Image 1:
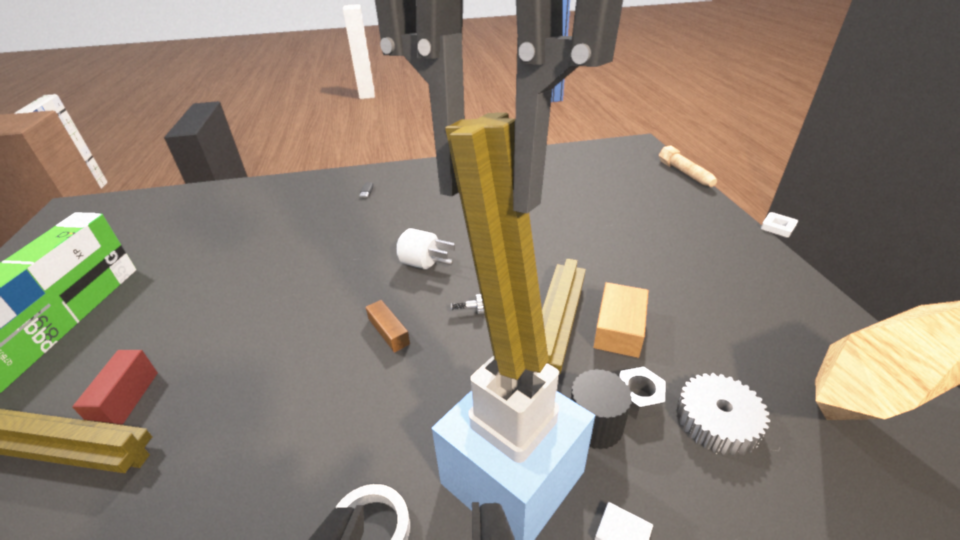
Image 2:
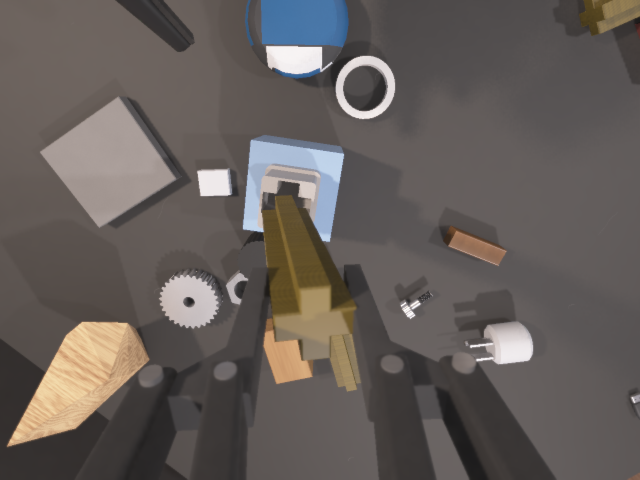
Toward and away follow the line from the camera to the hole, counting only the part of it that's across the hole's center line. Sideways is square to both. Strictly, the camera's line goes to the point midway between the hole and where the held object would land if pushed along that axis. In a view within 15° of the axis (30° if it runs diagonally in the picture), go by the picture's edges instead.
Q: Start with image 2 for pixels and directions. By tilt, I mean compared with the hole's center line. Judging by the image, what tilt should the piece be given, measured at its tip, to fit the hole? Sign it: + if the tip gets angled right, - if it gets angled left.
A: 11°
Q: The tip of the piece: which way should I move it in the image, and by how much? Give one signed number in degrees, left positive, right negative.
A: -11°
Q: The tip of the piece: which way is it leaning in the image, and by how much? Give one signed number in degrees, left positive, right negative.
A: 11°
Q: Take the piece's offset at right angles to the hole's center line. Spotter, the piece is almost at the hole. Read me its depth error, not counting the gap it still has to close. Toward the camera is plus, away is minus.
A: -4 mm
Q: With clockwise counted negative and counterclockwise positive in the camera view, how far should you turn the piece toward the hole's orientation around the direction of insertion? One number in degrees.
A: -9°
